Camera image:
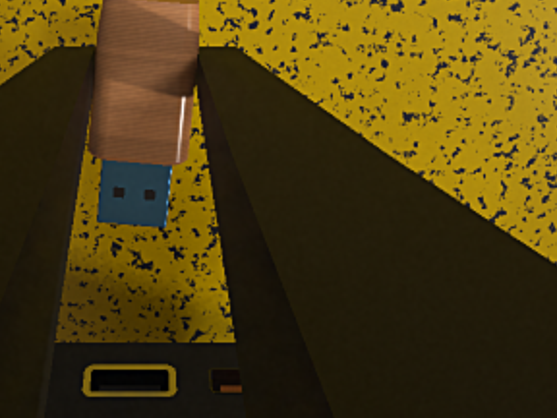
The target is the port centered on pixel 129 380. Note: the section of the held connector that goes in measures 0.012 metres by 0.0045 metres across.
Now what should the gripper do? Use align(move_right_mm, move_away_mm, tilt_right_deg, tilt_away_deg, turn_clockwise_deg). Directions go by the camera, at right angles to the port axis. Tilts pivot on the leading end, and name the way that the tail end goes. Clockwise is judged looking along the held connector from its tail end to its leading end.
align(-0.4, -15.8, -5, -4, 0)
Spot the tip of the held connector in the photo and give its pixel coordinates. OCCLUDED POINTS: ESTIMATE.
(131, 220)
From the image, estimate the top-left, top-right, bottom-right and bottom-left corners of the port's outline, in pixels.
(91, 369), (168, 369), (169, 391), (89, 391)
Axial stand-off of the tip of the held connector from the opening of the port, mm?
18.7 mm
